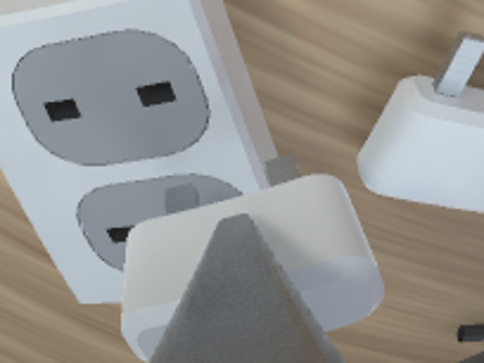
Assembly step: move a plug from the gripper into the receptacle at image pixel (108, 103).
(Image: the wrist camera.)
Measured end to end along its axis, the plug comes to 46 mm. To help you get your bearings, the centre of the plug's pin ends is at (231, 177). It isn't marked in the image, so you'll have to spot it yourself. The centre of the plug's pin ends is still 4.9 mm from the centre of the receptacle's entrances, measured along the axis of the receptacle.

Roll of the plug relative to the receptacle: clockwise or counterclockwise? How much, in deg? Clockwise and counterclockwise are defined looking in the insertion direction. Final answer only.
0.0 degrees
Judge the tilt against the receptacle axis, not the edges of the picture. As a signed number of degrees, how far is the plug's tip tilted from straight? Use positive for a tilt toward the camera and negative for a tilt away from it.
-4.8°
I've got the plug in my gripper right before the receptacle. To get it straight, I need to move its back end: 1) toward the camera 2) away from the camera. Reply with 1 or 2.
2
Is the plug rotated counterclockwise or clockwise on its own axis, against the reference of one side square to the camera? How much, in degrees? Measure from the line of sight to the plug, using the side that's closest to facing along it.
9.8 degrees counterclockwise
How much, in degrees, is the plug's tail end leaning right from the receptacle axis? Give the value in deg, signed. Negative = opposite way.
7.2
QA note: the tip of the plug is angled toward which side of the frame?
Left
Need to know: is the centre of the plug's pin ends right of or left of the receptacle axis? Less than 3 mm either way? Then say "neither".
Right
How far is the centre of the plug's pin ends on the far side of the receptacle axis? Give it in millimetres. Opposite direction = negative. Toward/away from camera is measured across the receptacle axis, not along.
10.0
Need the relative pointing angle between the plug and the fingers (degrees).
0.0
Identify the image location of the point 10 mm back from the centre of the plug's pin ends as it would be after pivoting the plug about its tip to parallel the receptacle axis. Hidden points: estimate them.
(228, 206)
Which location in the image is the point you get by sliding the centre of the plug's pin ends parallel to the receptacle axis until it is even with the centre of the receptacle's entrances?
(232, 164)
